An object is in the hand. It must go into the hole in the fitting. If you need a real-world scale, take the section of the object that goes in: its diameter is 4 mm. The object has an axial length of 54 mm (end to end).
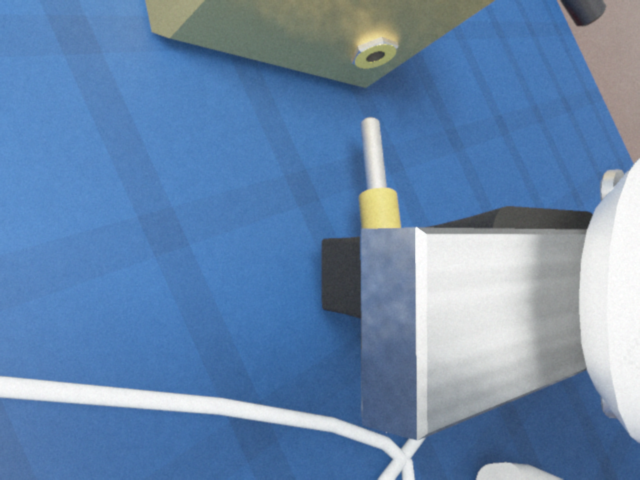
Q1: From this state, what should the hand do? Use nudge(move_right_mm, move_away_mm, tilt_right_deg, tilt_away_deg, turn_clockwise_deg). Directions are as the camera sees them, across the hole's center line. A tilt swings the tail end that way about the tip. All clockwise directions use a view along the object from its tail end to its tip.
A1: nudge(5.0, -3.1, 8, 12, 0)
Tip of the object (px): (369, 121)
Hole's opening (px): (375, 56)
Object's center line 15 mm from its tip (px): (376, 183)
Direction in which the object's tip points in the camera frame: [-0.06, -0.92, 0.39]
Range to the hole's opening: 13.4 cm
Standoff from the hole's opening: 12 mm
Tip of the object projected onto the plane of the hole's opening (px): (355, 70)
